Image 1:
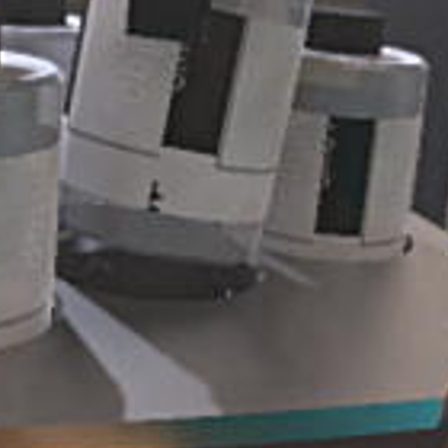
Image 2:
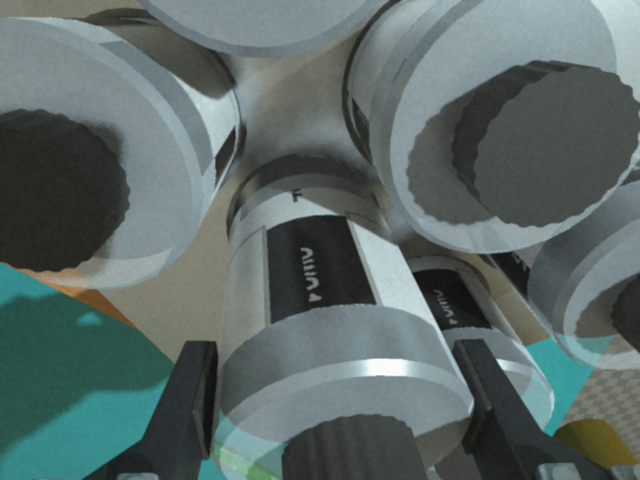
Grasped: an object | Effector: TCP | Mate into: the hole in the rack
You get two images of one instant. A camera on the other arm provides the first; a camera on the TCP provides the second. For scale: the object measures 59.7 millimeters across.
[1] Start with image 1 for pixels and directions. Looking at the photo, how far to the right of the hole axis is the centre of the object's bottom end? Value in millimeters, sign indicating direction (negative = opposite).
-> -0.2
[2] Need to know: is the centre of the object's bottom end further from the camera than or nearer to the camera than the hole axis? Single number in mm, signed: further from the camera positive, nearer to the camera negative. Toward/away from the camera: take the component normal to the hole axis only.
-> 0.0
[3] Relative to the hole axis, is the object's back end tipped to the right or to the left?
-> Right
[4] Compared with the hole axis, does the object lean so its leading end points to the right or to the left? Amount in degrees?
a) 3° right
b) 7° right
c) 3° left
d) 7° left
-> d
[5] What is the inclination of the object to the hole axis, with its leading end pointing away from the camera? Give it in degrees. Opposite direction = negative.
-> -5
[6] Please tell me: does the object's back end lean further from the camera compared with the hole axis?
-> Yes
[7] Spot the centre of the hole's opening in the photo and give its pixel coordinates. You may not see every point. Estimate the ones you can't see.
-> [148, 258]
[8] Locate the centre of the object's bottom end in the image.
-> [150, 231]
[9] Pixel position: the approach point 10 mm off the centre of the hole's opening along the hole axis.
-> [151, 224]
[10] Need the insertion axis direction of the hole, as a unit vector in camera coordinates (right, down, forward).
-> [-0.04, 0.95, 0.32]
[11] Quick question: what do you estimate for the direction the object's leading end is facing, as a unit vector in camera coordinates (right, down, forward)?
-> [-0.17, 0.95, 0.26]
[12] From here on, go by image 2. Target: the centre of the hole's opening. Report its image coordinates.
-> [307, 231]
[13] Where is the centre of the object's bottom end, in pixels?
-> [307, 240]
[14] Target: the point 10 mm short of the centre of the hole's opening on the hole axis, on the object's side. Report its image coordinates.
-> [308, 244]
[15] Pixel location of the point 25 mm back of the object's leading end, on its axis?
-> [316, 284]
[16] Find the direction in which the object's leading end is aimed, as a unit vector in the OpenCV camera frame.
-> [-0.14, -0.59, 0.79]
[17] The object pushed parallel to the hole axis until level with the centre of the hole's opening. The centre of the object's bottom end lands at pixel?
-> [307, 231]
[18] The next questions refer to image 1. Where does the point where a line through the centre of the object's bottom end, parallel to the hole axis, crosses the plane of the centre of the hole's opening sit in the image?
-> [147, 258]
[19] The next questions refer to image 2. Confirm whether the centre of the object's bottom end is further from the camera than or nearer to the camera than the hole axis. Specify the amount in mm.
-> 0.3 mm nearer
